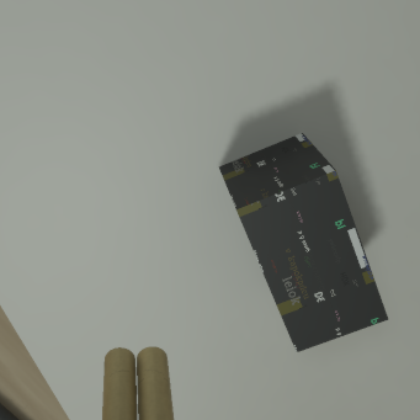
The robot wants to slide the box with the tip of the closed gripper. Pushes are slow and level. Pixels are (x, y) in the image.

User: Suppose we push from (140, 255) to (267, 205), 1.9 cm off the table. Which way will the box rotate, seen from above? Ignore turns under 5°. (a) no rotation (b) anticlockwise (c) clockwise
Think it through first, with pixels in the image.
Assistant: In the image, it goes mostly right.
The center of mass is at (299, 239). Projected to the push's height, it's at (296, 234).
The push's line passes above the center of mass.
Pushing right, above the center of mass, turns it clockwise.
Answer: c
